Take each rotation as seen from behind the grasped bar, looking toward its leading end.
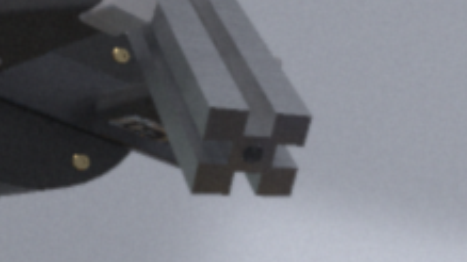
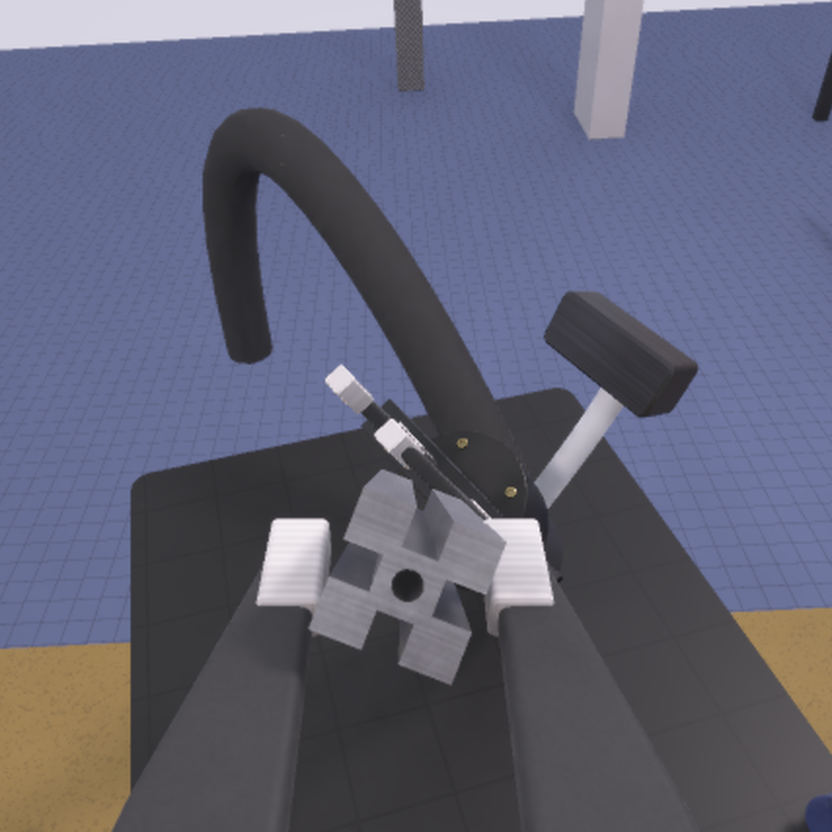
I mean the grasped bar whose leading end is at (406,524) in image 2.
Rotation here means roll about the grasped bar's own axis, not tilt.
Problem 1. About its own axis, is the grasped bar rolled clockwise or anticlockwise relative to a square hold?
Clockwise

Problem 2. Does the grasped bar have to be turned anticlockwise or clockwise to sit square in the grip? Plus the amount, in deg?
Anticlockwise, 21°
